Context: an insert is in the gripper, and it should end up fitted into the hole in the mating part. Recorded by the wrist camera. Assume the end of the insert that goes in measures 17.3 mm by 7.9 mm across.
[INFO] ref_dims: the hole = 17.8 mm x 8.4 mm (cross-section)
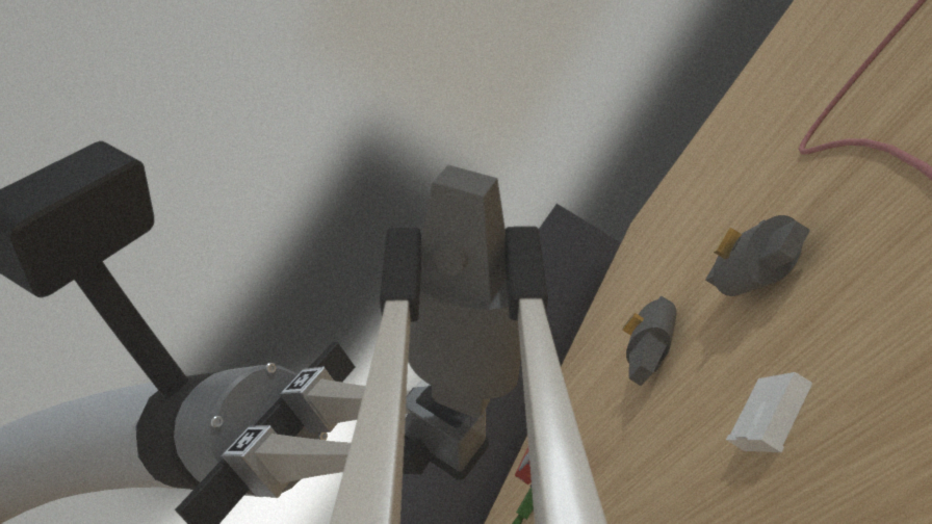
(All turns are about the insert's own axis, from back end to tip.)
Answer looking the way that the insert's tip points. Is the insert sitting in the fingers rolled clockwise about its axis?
Yes
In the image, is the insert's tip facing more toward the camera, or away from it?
Away
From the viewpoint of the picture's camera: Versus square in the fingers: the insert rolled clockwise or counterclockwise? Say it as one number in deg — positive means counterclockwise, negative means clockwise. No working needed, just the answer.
-26
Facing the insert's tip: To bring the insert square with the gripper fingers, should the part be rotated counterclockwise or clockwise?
Clockwise
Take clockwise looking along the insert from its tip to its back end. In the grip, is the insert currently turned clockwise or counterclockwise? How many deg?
26 degrees counterclockwise
